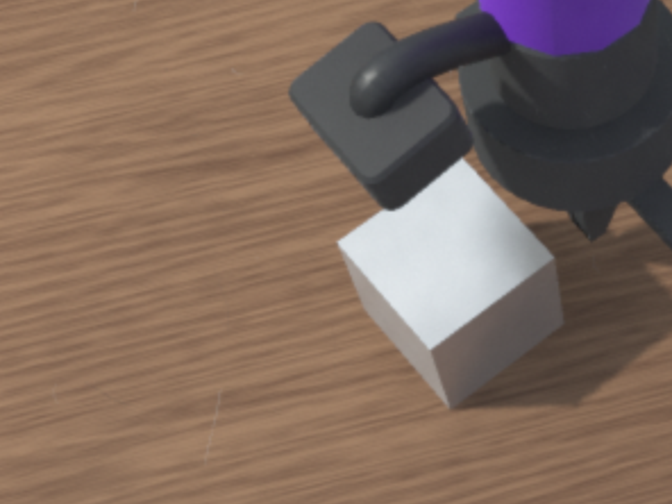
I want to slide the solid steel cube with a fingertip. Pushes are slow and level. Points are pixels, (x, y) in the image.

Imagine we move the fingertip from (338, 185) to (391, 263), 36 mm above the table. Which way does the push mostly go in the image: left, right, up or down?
down

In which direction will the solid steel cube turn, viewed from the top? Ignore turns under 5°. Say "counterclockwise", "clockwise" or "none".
counterclockwise
